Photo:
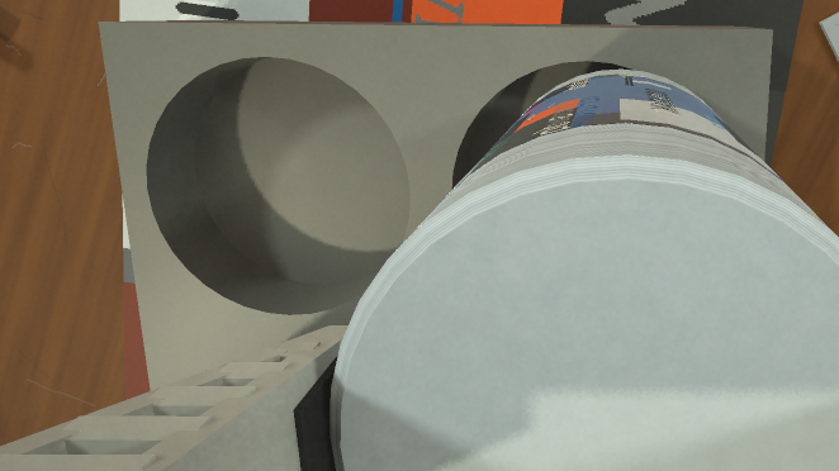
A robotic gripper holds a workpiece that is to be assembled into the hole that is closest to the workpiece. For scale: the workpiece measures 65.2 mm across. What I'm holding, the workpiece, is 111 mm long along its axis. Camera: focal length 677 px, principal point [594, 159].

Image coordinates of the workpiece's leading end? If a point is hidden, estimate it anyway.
[619, 190]

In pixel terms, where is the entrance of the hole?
[586, 197]

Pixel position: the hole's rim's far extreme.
[576, 321]

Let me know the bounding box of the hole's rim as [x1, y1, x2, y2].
[452, 62, 721, 321]

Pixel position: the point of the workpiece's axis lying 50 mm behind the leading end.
[619, 256]

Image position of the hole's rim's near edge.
[596, 61]

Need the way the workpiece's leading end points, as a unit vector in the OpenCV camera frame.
[0.03, -0.21, 0.98]

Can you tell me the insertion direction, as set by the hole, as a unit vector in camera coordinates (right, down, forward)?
[0.03, -0.21, 0.98]

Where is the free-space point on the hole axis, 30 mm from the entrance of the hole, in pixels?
[580, 232]

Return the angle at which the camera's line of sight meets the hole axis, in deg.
15.6°

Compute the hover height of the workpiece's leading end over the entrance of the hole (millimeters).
1.1 mm

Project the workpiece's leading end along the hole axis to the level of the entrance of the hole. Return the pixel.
[619, 189]

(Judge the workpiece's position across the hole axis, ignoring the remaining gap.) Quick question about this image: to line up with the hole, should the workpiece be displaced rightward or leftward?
It should be displaced leftward.

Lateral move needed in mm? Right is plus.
-8.7 mm

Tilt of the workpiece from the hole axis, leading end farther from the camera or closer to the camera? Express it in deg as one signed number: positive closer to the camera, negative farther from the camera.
0.0

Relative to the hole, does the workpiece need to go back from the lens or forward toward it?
Back from the lens, 2.8 mm.

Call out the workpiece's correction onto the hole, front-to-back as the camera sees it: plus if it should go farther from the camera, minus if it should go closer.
+2.8 mm
